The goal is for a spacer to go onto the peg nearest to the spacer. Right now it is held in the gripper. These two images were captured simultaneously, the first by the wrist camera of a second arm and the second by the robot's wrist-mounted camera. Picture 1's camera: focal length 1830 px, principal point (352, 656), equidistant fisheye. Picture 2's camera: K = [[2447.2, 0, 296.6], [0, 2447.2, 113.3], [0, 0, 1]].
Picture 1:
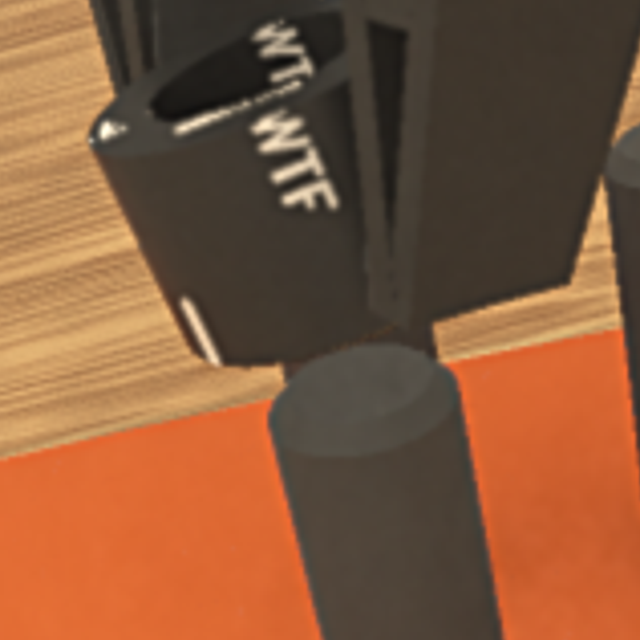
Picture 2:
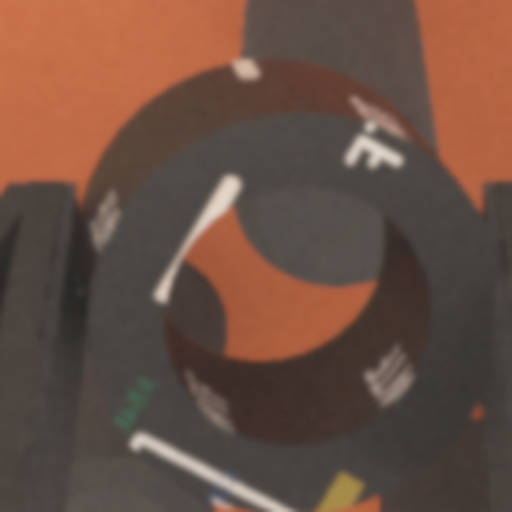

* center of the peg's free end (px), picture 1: (358, 382)
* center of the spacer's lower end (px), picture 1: (347, 270)
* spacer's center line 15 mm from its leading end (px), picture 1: (274, 102)
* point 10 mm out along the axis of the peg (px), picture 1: (335, 279)
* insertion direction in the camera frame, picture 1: [0.19, 0.77, 0.61]
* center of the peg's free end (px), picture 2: (338, 199)
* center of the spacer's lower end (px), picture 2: (264, 244)
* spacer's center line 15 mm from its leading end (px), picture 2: (291, 303)
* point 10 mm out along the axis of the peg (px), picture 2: (340, 250)
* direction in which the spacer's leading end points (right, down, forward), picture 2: [-0.14, -0.21, 0.97]
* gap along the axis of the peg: 13 mm
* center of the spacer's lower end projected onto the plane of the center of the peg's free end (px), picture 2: (266, 176)
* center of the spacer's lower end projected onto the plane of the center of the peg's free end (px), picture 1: (377, 414)
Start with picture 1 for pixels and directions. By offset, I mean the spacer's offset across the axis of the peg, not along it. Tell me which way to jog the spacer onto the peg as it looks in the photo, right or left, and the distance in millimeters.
Left, 1 millimeter
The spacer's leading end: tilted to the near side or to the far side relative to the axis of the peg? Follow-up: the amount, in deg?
near side, 3 degrees
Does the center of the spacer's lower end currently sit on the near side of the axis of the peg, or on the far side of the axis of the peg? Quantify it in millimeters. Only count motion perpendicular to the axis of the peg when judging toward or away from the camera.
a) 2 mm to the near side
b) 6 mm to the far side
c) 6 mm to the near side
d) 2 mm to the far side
c
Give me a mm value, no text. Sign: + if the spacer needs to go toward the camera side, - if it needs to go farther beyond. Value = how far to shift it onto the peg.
-6
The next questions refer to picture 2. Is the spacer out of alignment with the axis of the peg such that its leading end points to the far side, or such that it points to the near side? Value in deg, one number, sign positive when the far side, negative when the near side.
+8
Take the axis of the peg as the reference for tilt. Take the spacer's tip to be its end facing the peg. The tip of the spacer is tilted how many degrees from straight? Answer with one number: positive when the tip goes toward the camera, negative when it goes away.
-8°
